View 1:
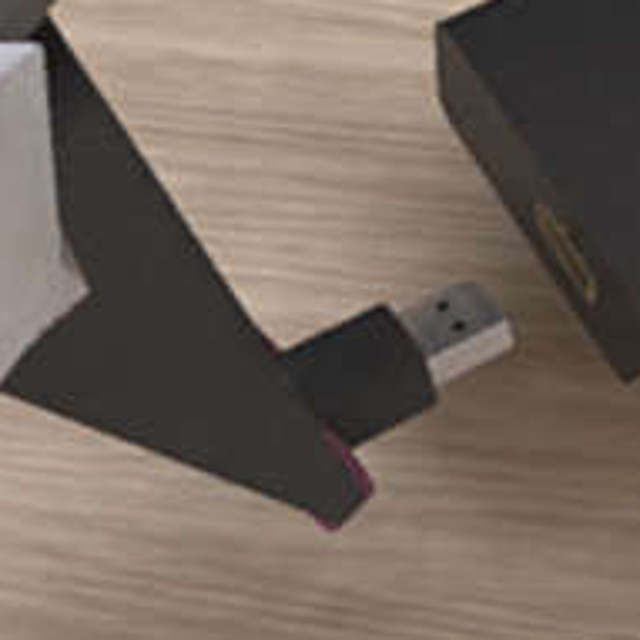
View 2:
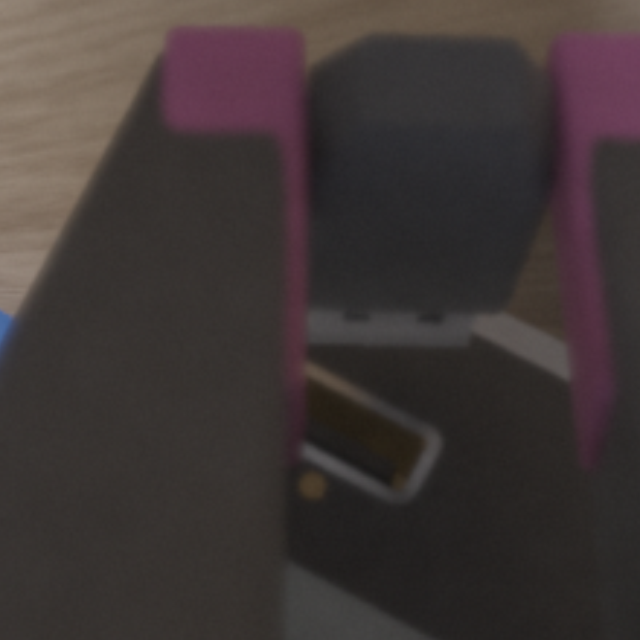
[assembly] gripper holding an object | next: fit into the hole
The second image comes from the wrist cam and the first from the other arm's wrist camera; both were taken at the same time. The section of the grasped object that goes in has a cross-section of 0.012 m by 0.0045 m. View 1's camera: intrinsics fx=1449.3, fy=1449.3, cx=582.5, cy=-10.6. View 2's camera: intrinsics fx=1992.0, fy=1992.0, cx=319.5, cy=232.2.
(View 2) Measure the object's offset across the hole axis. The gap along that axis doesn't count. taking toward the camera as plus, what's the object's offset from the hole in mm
-5 mm
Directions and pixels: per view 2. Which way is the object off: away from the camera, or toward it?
away
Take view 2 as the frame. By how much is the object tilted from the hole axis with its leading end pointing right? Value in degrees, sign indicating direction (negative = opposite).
-1.2
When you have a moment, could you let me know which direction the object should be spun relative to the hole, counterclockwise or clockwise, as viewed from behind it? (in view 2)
Clockwise
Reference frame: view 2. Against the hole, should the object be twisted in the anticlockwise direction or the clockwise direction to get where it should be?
clockwise
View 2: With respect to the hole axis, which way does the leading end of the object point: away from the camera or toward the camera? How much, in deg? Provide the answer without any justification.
0.7 degrees away
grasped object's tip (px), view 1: (492, 310)
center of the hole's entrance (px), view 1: (565, 251)
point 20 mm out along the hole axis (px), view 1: (433, 321)
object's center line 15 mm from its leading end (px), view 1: (391, 361)
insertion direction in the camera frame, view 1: [0.85, -0.39, 0.36]
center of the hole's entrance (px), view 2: (345, 429)
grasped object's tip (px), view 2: (386, 317)
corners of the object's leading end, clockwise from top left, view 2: (306, 287), (466, 291), (467, 347), (306, 343)
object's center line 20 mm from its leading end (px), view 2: (412, 205)
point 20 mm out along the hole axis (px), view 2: (358, 335)
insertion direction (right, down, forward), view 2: [-0.03, 0.42, 0.91]
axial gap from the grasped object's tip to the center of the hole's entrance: 11 mm
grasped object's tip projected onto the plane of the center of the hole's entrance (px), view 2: (377, 371)
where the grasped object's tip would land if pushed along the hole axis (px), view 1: (564, 271)
